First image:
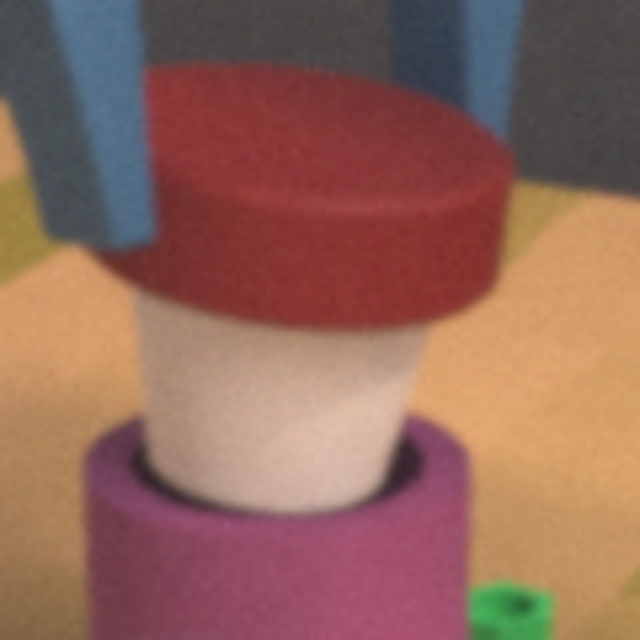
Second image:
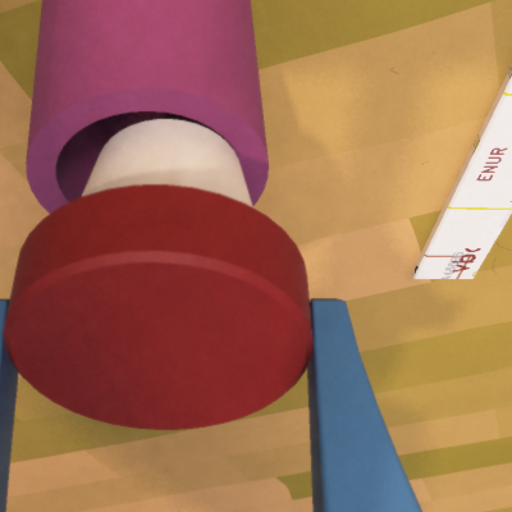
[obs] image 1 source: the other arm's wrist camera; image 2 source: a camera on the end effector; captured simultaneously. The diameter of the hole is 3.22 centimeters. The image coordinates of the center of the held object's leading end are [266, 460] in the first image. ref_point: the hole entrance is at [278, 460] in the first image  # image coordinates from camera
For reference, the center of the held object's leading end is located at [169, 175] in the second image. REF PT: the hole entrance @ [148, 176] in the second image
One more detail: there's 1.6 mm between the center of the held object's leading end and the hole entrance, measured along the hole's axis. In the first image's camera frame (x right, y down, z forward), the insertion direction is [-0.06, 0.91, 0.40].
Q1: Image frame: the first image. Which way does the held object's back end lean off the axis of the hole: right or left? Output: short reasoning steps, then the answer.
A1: Leading end at [266, 460]
30 mm back along its center line: [295, 198]
If it were straight, that would be at [263, 192]
The difference has a component of 32.0 px right
At about 9.8 px/mm, that's 32.0 / 9.8 = 3.3 mm
Its back end leans asin(3.3 / 30) = 6° that way, so its leading end points left
Answer: right

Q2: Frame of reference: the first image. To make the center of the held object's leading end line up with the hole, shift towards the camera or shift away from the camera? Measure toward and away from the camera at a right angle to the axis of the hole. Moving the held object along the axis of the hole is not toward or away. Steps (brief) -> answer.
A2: The first image: leading end at [266, 460], hole at [278, 460]
The second image: leading end at [169, 175], hole at [148, 176]
Let g be the gap along the axis, d the offset away from the first image's camera, and s the offset to the right in the first image
s ≈ -1.3 mm
In the first image it looks 0.0 mm out along the axis: 0.93 g + 0.38 d = 0.0
In the second image it looks 3.5 mm across the axis (right is positive): -0.62 d - 0.78 s = 3.5
Solving: g = 1.6 mm, d = -4.0 mm
Answer: away

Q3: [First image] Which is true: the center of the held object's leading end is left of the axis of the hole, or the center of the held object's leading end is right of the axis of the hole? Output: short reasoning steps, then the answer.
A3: Leading end at [266, 460], hole at [278, 460]
Gap along the axis ≈ 1.6 mm
Pushed straight in, it lands at [266, 474]
Its miss has a component of 12.0 px left
Scale that way ≈ 9.34 px/mm
Offset = 12.0 / 9.34 = 1.3 mm
Answer: left

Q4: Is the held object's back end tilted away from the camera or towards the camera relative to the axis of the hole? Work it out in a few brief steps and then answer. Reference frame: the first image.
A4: Leading end at [266, 460]
30 mm back along its center line: [295, 198]
If it were straight, that would be at [263, 192]
The difference has a component of 3.5 px towards the camera
At about 2.82 px/mm, that's 3.5 / 2.82 = 1.2 mm
Its back end leans asin(1.2 / 30) = 2° that way, so its leading end points away from the camera
Answer: towards
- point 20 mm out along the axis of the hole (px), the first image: [276, 286]
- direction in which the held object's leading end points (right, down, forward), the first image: [-0.17, 0.89, 0.42]
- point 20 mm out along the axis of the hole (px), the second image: [149, 271]
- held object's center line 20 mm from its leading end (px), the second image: [164, 263]
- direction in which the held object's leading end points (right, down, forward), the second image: [0.00, -0.77, 0.64]
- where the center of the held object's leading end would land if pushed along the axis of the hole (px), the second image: [169, 167]
